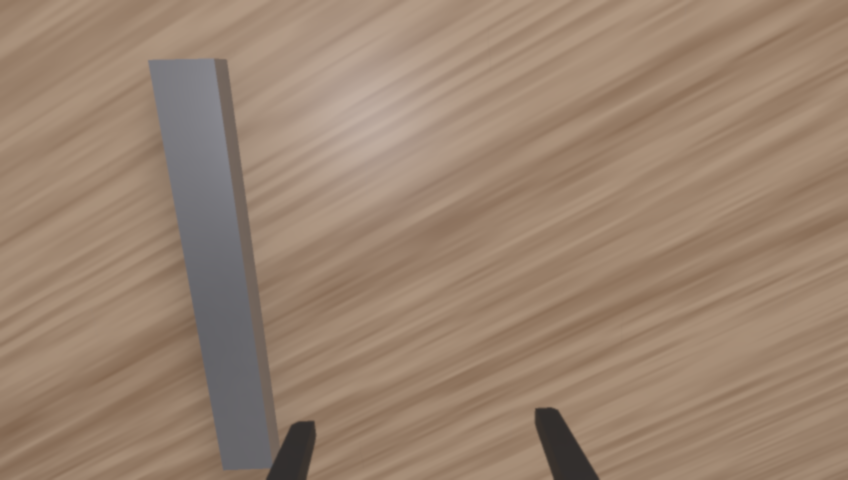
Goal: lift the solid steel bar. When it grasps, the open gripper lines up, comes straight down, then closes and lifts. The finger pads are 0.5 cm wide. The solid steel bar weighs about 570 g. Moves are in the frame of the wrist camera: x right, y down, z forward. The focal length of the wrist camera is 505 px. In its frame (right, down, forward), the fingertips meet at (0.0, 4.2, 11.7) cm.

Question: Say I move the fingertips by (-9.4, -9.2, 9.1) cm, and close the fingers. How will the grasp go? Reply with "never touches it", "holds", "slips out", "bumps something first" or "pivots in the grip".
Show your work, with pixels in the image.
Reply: Open fingertips: (135, 121) and (259, 115)
Their height above the table: 0.7 cm
Way in: clear.
The fingers overlap it by 0.8 cm from their tips.
Width at the pads: 2.4 cm
Once gripped, the pads press on it head-on.
Weight: about 570 g
Center of mass: (224, 285), 7.5 cm horizontally from the middle of where it's gripped
That's more twist than the pads can resist.
Answer: pivots in the grip

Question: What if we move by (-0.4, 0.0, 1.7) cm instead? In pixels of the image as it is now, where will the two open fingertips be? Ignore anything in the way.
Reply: (312, 404) and (504, 393)

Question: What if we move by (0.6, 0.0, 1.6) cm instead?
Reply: (351, 405) and (544, 394)

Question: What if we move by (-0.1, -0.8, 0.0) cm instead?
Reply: (312, 392) and (531, 380)

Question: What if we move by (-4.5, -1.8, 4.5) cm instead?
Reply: (207, 319) and (366, 311)

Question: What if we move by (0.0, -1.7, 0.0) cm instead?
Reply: (315, 353) and (534, 341)

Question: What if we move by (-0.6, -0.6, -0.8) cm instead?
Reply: (281, 414) and (515, 401)

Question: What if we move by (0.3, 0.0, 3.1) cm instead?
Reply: (349, 388) and (522, 378)
